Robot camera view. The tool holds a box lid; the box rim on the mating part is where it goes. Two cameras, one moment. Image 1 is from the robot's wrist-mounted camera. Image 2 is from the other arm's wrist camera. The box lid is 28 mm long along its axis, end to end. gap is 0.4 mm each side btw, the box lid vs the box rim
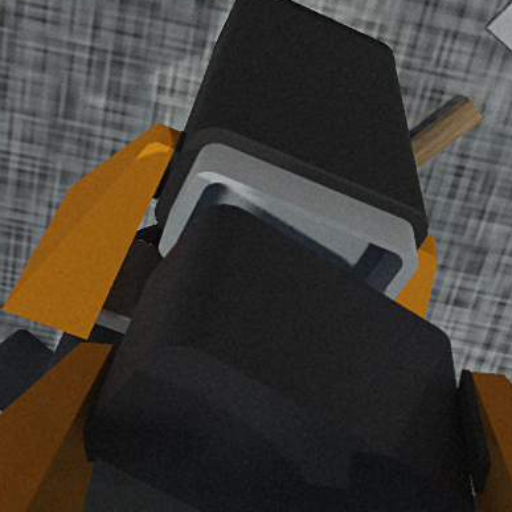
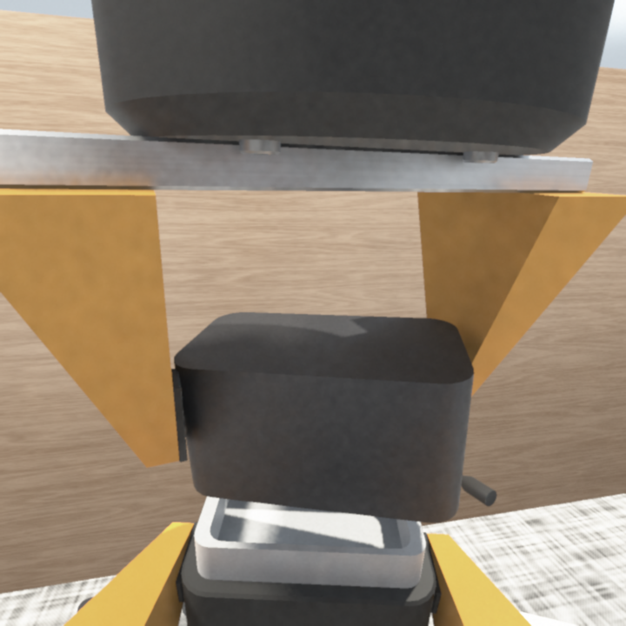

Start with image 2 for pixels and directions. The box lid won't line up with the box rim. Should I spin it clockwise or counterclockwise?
Spin it 9° counterclockwise.

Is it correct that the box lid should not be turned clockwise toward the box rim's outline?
Yes

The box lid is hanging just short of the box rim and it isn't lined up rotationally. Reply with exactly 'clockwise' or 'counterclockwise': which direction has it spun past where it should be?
clockwise

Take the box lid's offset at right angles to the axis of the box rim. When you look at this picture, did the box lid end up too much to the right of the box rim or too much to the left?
right

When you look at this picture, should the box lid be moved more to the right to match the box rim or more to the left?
left

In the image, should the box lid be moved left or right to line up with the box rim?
Left

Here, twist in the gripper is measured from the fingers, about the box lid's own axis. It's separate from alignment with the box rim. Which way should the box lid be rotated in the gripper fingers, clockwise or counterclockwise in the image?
Counterclockwise

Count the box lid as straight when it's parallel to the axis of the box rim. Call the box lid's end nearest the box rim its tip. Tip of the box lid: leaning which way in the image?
Right

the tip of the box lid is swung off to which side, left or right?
right
